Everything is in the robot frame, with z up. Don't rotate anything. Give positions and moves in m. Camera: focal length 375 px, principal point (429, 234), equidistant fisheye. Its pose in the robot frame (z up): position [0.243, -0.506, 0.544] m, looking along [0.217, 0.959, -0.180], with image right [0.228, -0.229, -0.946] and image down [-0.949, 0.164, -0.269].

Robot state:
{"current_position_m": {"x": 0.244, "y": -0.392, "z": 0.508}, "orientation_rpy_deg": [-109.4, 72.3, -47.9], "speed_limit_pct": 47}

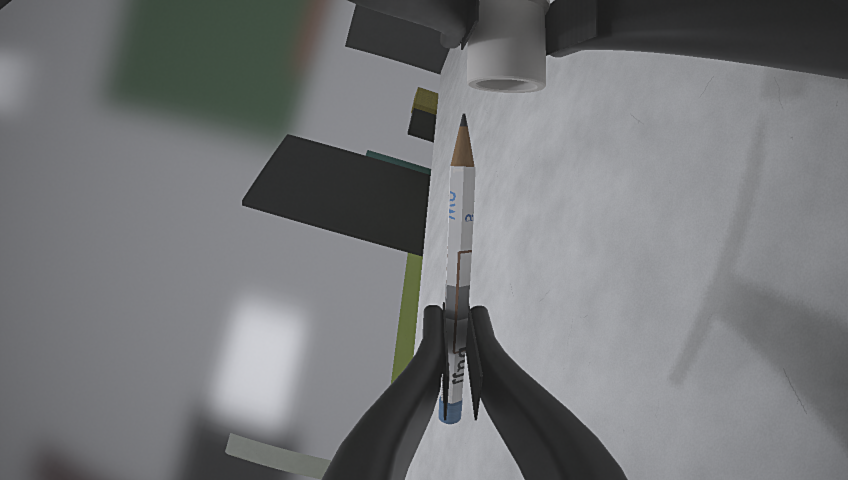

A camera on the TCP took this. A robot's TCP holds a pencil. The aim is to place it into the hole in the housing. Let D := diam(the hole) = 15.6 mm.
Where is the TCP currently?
{"x": 0.244, "y": -0.392, "z": 0.508}
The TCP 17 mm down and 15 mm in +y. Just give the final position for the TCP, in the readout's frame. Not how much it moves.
{"x": 0.244, "y": -0.377, "z": 0.491}
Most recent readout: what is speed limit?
47%
